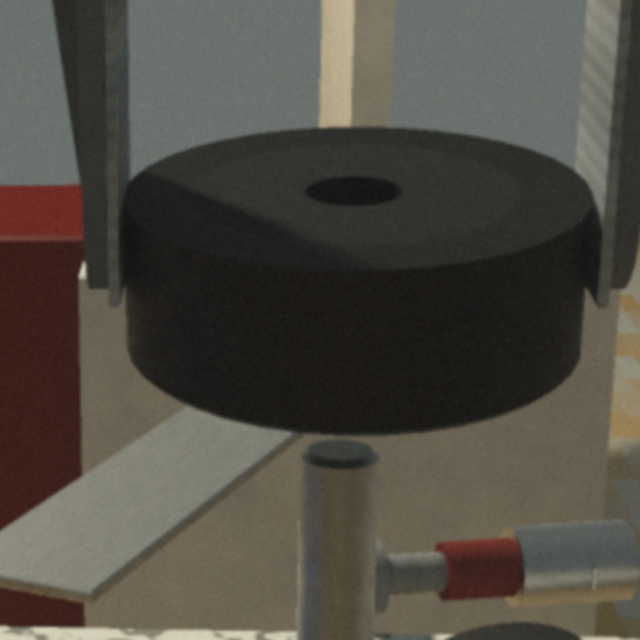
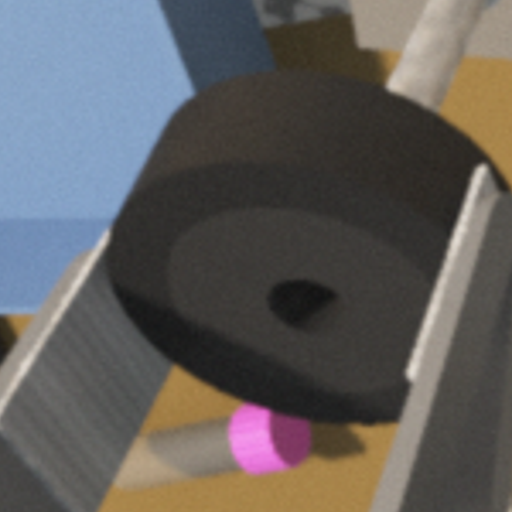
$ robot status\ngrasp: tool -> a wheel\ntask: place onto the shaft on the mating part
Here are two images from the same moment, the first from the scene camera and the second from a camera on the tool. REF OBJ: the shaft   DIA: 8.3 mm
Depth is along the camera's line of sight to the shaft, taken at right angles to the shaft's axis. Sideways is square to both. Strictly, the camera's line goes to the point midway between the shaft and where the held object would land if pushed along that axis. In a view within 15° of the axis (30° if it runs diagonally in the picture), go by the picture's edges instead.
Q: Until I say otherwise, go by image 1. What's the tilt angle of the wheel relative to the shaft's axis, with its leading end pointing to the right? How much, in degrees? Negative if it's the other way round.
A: 0
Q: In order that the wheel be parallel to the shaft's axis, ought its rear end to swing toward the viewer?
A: no
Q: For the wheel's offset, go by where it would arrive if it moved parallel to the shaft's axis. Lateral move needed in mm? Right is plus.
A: -0.7 mm
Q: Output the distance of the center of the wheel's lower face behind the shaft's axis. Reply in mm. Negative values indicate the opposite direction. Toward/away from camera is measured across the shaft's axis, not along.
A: 3.7
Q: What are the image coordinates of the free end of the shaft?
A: (340, 449)
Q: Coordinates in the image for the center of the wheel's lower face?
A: (349, 345)
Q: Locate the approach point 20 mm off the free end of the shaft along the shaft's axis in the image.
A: (345, 264)
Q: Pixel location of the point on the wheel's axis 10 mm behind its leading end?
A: (352, 256)
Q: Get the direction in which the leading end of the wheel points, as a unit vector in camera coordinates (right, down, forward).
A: [0.05, 0.90, 0.43]
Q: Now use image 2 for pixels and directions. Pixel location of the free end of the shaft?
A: (370, 187)
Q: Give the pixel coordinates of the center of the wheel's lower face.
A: (344, 211)
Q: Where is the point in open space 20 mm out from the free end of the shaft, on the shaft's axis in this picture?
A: (326, 280)
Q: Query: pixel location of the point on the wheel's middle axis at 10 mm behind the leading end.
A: (323, 266)
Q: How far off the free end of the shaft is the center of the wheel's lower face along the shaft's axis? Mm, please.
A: 10.3 mm
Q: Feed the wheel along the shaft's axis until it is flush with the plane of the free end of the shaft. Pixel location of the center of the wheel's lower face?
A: (366, 165)
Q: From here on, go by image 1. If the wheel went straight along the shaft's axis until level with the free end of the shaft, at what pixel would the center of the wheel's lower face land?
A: (347, 438)
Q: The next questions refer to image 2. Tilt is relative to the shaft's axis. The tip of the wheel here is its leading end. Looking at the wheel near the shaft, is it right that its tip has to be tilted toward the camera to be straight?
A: No
